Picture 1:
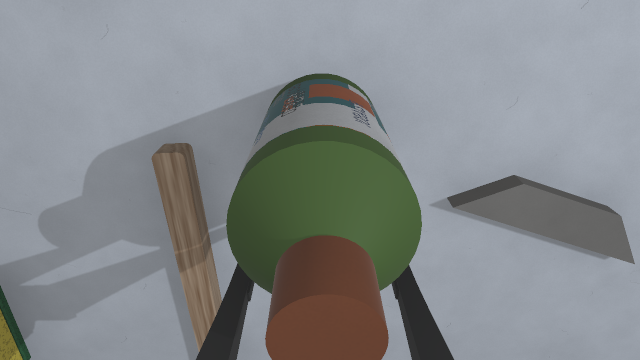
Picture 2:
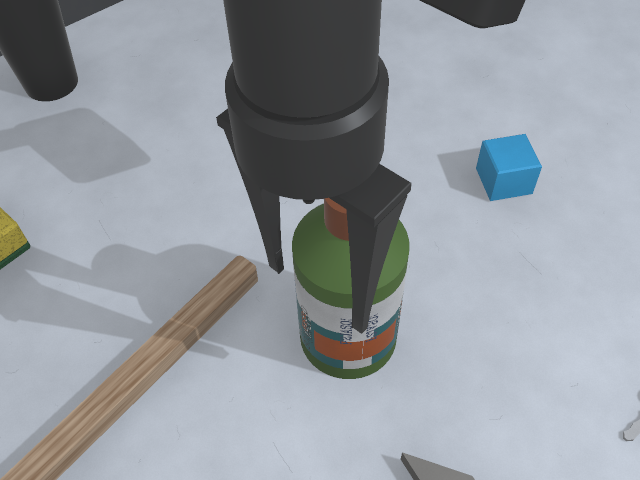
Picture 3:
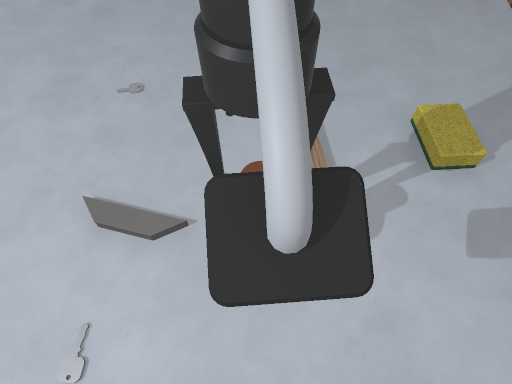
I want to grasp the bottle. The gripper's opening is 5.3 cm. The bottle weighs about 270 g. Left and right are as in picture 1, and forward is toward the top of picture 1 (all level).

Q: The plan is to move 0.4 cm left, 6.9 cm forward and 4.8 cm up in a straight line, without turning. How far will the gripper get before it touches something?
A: About 0.9 cm
